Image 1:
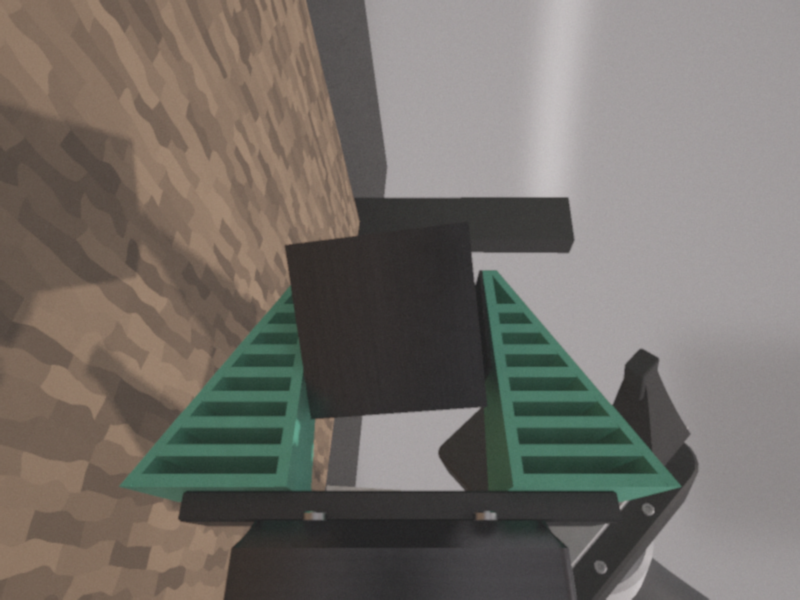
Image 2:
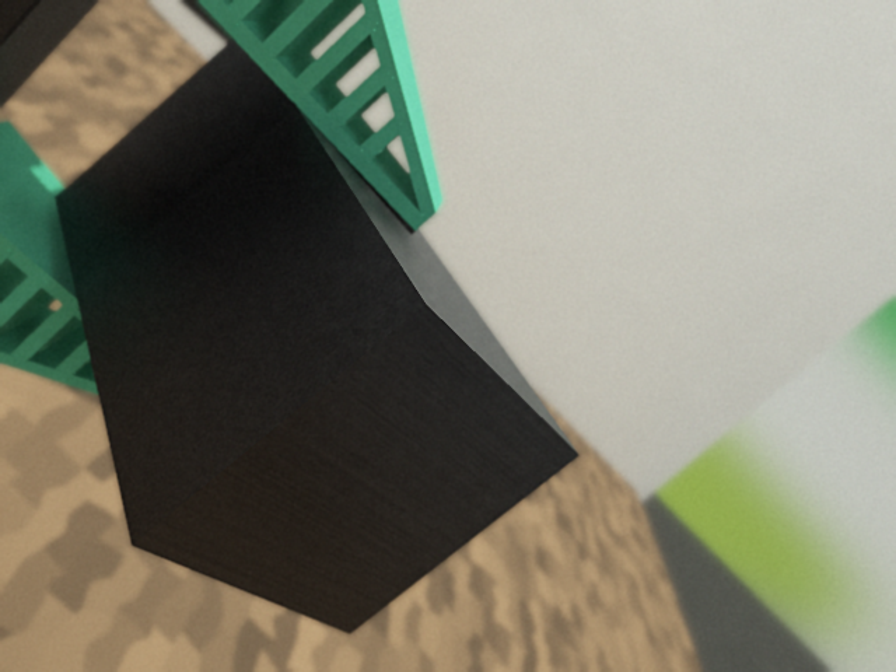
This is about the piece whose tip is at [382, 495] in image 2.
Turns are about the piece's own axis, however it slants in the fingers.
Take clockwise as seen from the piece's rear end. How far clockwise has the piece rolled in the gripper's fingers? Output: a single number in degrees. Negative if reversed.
-7.0

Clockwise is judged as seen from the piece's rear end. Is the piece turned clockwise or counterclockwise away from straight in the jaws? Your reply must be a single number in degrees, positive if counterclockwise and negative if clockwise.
+7.0

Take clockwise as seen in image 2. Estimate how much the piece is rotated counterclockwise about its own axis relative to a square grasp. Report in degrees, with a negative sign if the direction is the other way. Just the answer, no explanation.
-7.0
